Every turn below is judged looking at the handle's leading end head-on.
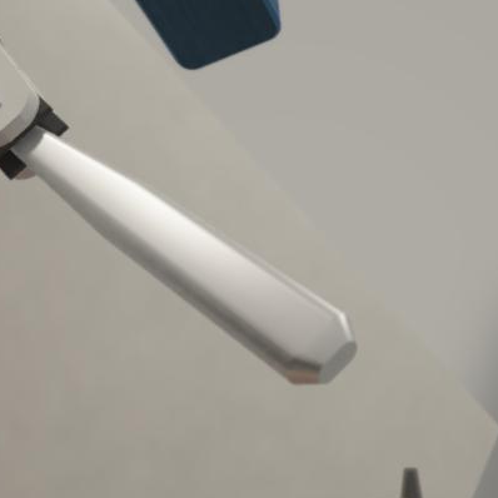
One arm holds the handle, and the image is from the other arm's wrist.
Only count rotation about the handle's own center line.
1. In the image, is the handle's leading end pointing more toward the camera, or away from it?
Toward
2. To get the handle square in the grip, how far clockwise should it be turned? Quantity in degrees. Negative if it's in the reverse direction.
-7
